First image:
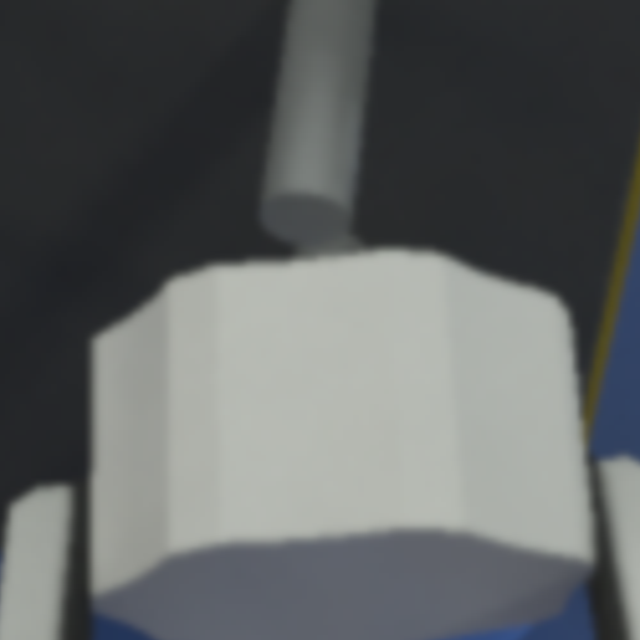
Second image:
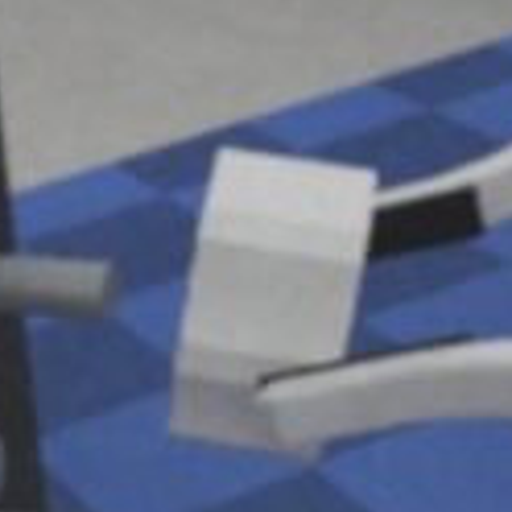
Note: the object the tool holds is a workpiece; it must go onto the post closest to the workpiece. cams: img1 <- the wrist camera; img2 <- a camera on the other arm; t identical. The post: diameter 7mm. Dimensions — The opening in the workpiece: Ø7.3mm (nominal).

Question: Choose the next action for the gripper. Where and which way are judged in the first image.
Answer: Tilt the workpiece's back end 9° to the left and 10° toward the viewer, pivoting on its leading end. Shift the workpiece 3 mm to the left and 1 mm toward the viewer. Then guide it straight on.
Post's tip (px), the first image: (305, 218)
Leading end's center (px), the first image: (333, 342)
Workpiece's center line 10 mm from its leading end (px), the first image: (339, 478)
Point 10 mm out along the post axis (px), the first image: (290, 334)
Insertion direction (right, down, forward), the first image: [0.09, -0.75, 0.66]
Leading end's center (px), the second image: (194, 296)
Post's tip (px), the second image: (110, 292)
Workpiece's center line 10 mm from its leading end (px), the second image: (276, 310)
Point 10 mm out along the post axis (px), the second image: (190, 298)
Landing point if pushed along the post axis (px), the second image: (118, 290)
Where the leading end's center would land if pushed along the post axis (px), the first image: (345, 232)
